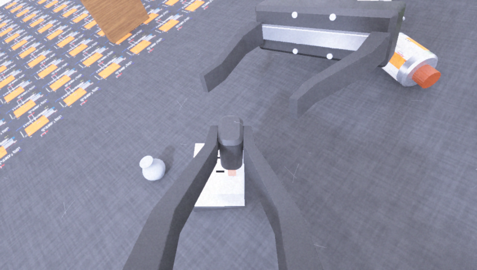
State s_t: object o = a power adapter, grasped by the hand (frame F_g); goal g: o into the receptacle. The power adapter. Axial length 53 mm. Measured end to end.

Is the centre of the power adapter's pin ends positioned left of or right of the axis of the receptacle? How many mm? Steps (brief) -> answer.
Leading end at x=232, y=168, receptacle at x=220, y=164
Gap along the axis ≈ 1.4 mm
Pushed straight in, it lands at x=232, y=169
Its miss has a component of 11.0 px right
Scale that way ≈ 1.25 px/mm
Offset = 11.0 / 1.25 = 8.8 mm
Answer: 8.8 mm right

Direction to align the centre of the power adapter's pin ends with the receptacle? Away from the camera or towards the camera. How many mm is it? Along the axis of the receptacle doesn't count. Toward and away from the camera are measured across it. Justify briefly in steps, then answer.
Leading end at x=232, y=168, receptacle at x=220, y=164
Gap along the axis ≈ 1.4 mm
Pushed straight in, it lands at x=232, y=169
Its miss has a component of 6.4 px towards the camera
Scale that way ≈ 1.09 px/mm
Offset = 6.4 / 1.09 = 5.9 mm
Answer: 5.9 mm away
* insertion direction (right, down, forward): [0.04, 0.59, 0.80]
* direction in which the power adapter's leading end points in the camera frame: [0.00, 0.58, 0.81]
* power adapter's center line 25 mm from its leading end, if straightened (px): x=230, y=151
